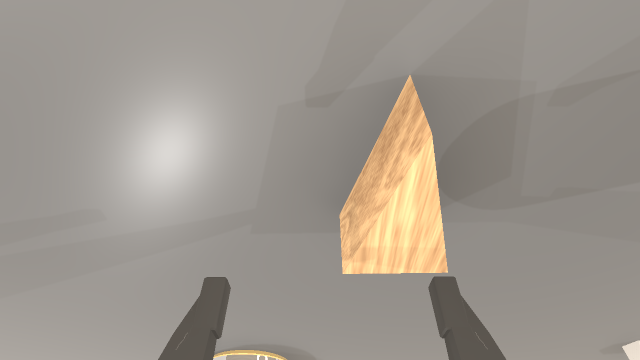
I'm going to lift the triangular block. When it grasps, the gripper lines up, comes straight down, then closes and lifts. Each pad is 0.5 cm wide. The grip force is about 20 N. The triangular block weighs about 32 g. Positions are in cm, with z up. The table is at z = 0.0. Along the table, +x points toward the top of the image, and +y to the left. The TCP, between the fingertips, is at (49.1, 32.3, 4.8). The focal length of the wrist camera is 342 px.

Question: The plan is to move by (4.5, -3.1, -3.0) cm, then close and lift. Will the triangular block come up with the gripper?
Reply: Yes.

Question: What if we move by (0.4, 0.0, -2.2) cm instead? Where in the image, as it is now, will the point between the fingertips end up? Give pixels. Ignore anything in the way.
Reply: (328, 223)

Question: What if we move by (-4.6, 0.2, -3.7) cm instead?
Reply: (321, 259)
